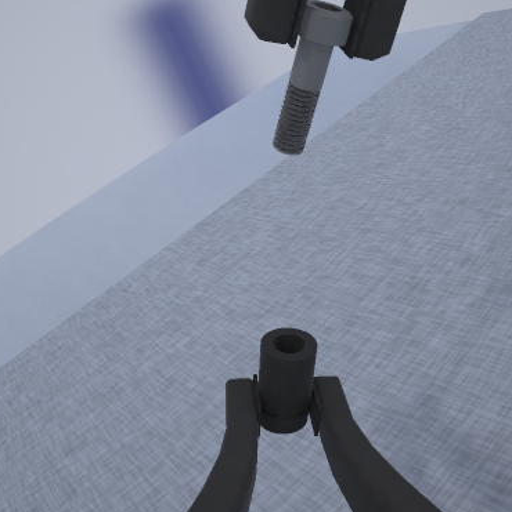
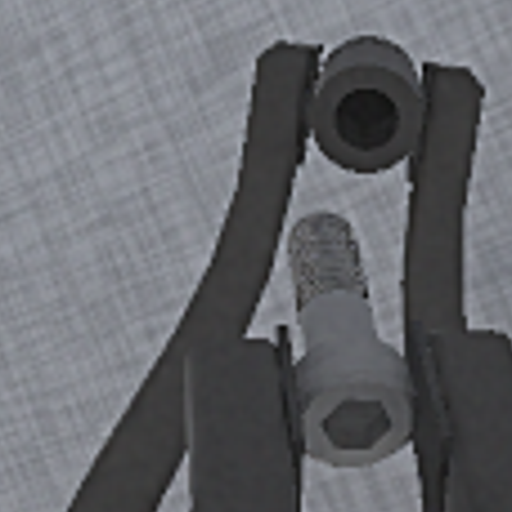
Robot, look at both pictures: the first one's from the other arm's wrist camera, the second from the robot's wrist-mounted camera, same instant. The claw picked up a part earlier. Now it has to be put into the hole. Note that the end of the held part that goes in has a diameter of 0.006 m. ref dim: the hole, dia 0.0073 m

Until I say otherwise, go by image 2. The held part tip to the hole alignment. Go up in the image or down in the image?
up
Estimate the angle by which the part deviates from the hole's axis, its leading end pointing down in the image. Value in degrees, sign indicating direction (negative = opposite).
-16
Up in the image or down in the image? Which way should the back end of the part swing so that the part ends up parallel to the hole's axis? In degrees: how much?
up, 16°
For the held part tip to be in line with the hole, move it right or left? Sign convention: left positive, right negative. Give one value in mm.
-3.4
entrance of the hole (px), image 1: (289, 343)
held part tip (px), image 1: (287, 147)
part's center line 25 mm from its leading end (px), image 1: (323, 17)
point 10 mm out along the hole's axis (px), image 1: (292, 305)
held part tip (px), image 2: (320, 238)
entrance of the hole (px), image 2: (366, 119)
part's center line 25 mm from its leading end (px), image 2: (353, 409)
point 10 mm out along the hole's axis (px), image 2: (365, 137)
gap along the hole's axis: 45.0 mm
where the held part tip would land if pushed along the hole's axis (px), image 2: (335, 135)
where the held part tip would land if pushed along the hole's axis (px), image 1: (276, 350)
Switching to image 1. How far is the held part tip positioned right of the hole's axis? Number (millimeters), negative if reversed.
-2.7
